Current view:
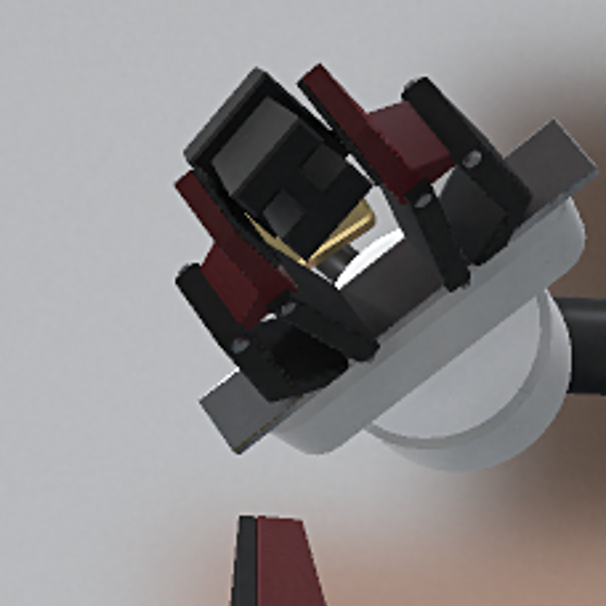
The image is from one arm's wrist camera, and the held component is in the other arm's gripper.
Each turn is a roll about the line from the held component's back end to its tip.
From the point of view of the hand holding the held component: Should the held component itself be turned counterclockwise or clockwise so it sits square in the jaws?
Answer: counterclockwise
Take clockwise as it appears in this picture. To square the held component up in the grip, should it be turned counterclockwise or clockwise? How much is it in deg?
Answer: clockwise, 10°
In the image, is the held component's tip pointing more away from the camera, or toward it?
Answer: toward
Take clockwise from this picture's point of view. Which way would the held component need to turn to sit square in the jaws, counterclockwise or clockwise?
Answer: clockwise
